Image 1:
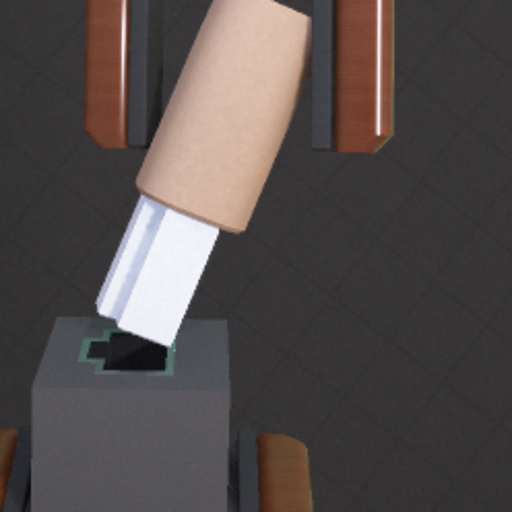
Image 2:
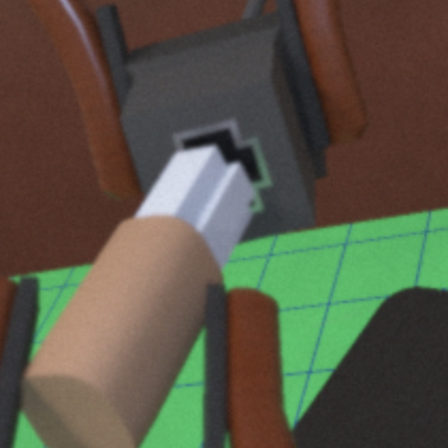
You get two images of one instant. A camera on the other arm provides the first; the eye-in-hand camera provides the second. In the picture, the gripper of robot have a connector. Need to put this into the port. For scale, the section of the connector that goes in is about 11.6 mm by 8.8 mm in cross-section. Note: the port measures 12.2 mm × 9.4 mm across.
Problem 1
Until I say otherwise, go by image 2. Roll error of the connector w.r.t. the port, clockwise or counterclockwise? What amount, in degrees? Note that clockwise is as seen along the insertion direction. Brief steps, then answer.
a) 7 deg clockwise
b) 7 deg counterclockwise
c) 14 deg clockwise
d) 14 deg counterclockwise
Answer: Across its tip, its midline runs from (196, 148) to (233, 215)
Matched to the port, that would run from (201, 147) to (228, 216)
So it's rolled about 7° counterclockwise
Final answer: b
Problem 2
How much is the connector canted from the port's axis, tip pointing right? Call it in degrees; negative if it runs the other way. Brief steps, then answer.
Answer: Tip at (214, 182)
30 mm back along its center line: (120, 344)
If it were straight, that would be at (195, 301)
The difference has a component of 69.2 px left
At about 8.63 px/mm, that's 69.2 / 8.63 = 8.0 mm
Its rear end leans asin(8.0 / 30) = 15° that way, so its tip points right
Final answer: 15
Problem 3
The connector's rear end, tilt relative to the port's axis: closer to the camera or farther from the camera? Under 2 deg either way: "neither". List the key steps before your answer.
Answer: Tip at (214, 182)
30 mm back along its center line: (120, 344)
If it were straight, that would be at (195, 301)
The difference has a component of 67.8 px farther from the camera
At about 7.74 px/mm, that's 67.8 / 7.74 = 8.8 mm
Its rear end leans asin(8.8 / 30) = 17° that way, so its tip points closer to the camera
Final answer: farther
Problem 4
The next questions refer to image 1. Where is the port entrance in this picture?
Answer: (137, 351)
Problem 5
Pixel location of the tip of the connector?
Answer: (138, 325)
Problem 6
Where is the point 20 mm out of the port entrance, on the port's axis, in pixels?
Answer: (139, 189)
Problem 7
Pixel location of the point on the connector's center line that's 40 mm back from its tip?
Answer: (268, 18)
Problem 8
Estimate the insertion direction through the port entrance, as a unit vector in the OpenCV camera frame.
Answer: [-0.02, 0.99, 0.15]
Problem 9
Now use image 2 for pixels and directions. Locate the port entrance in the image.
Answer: (218, 172)
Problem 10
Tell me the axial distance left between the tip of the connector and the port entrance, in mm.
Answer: 3.3 mm
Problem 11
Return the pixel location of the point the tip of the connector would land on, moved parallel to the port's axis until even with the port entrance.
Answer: (216, 171)
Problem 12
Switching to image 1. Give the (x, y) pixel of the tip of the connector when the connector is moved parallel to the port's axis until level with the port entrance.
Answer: (138, 351)
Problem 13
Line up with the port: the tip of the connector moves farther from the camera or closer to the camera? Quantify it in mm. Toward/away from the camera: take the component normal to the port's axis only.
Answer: farther, 0.2 mm
